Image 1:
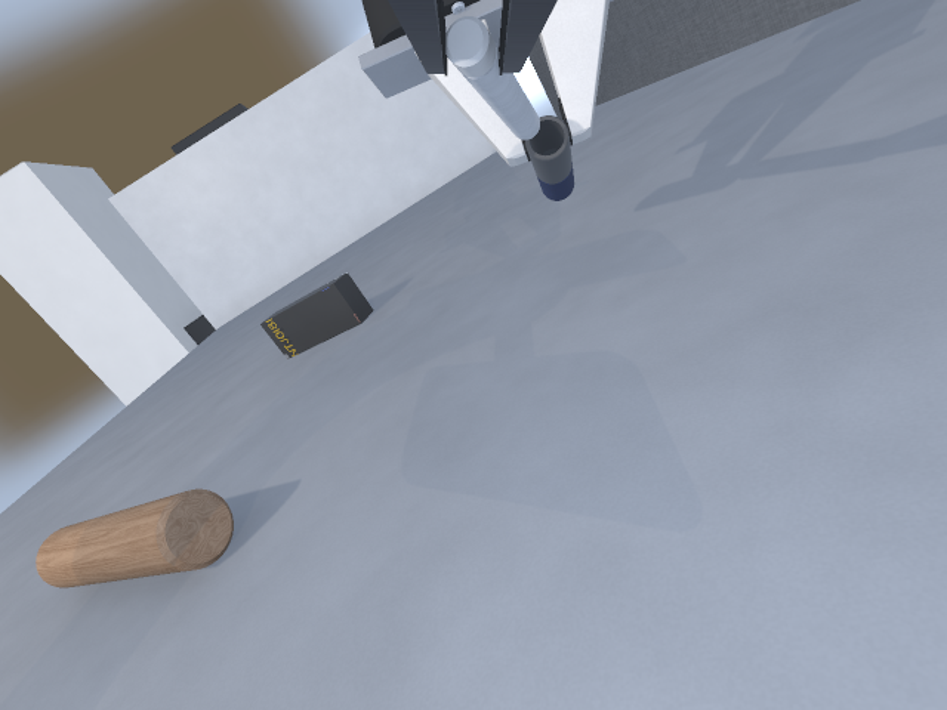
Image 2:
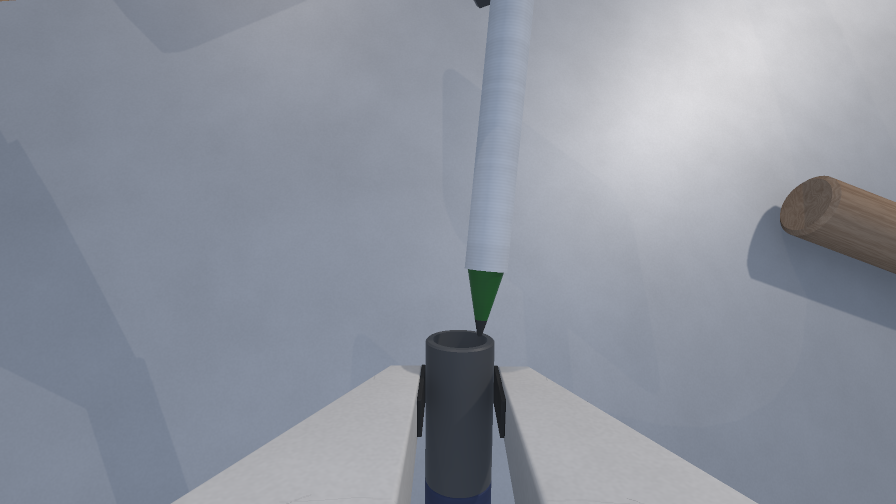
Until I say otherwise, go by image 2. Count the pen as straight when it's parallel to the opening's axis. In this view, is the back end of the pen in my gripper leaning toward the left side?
No
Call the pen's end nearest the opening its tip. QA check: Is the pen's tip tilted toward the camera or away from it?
The tip is tilted 6° toward the camera.
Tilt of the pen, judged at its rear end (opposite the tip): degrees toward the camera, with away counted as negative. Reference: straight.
-6°
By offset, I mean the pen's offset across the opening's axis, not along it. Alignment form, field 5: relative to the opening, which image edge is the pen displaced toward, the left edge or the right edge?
Right edge
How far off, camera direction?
2 mm too close to the camera.
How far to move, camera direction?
2 mm away from the camera.
